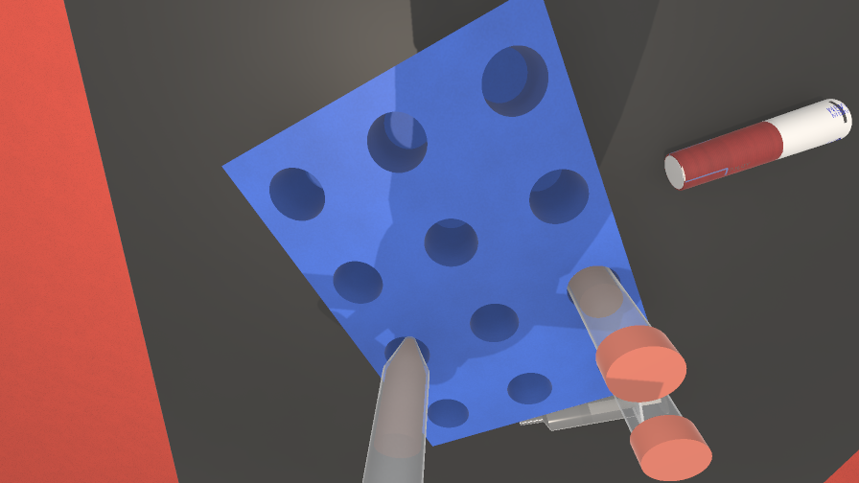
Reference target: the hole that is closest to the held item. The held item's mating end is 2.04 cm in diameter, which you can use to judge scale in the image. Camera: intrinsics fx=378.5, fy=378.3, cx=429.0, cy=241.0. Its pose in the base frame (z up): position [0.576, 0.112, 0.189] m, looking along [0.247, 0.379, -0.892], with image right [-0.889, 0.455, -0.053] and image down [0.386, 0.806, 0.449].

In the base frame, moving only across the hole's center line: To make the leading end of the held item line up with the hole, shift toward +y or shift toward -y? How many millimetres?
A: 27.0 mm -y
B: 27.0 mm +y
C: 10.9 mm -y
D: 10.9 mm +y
D
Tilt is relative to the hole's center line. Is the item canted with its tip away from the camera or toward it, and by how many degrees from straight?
Tip toward the camera, 7°
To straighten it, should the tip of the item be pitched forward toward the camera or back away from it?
The tip should be pitched back away from the camera.
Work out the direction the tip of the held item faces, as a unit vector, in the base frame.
[-0.06, -0.12, -0.99]
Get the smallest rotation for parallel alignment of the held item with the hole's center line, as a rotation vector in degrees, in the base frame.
[7, -3, 0]
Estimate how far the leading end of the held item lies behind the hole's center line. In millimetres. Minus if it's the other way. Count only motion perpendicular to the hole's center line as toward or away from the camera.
-13.6
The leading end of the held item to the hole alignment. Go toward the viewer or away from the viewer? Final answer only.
away
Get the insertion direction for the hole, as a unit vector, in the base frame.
[0.00, 0.00, -1.00]
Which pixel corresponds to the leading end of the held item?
(410, 339)
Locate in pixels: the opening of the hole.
(407, 354)
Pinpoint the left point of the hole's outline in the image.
(384, 351)
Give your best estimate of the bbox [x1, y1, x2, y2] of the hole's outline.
[384, 336, 429, 371]
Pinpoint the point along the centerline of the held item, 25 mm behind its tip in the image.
(404, 386)
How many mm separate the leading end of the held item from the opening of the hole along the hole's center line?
4.4 mm
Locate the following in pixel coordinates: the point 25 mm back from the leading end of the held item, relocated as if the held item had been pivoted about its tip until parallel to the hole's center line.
(404, 380)
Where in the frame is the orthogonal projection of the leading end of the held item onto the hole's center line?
(406, 360)
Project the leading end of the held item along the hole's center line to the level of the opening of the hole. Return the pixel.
(410, 333)
